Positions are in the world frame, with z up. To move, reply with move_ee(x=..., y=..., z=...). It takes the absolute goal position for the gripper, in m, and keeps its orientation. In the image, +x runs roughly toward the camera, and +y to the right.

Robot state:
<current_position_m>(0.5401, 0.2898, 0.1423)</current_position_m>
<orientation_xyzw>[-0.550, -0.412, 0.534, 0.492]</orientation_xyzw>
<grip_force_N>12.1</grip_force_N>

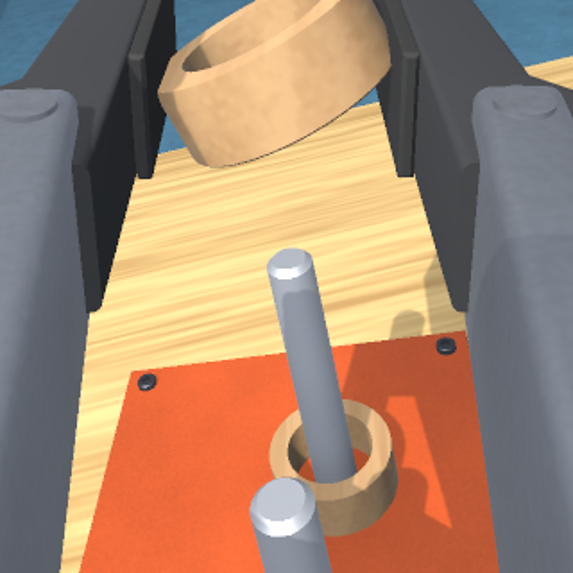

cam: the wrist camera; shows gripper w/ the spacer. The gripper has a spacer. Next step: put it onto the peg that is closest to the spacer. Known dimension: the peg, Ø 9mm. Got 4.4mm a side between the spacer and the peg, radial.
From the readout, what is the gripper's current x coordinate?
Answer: 0.5401
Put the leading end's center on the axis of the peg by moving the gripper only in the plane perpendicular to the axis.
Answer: move_ee(x=0.5354, y=0.2775, z=0.1423)
